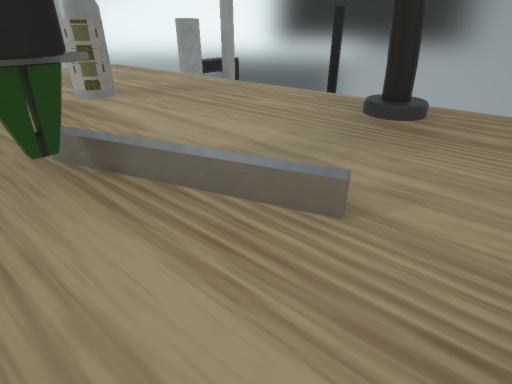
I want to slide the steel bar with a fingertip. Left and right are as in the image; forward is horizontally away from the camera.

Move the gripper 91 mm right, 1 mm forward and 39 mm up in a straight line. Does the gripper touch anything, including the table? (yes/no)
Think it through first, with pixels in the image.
Path of the gripper's tip: (42, 154) to (144, 108)
Height above the table: 21 mm to 60 mm
Nothing is in the way.
Answer: no
